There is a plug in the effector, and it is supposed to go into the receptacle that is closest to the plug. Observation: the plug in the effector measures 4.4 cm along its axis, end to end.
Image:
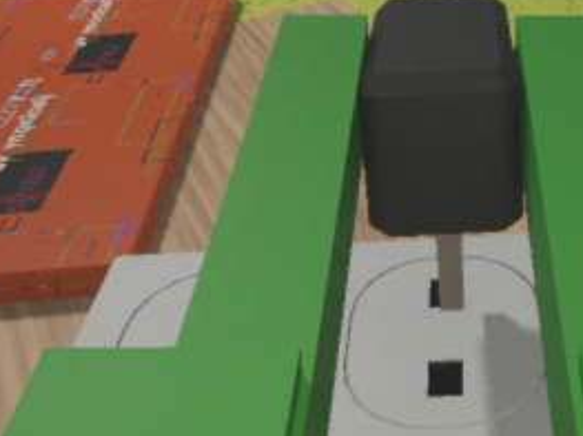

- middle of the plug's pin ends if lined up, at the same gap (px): (440, 267)
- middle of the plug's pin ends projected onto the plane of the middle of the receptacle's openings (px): (456, 330)
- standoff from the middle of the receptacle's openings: 14.2 mm

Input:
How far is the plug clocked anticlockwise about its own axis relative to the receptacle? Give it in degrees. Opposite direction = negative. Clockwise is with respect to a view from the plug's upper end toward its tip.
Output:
0
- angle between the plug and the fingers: 99°

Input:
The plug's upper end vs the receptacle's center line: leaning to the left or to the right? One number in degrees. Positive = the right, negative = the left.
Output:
0

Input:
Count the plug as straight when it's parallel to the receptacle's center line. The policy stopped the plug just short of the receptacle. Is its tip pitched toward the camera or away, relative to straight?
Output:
Its tip is pitched toward the camera.

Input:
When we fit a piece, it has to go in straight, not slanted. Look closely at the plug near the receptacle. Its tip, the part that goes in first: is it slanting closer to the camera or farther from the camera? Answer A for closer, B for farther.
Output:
A
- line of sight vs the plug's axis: 58°

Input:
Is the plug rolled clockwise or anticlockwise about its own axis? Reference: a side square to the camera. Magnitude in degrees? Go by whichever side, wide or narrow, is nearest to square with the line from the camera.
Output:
clockwise, 2°
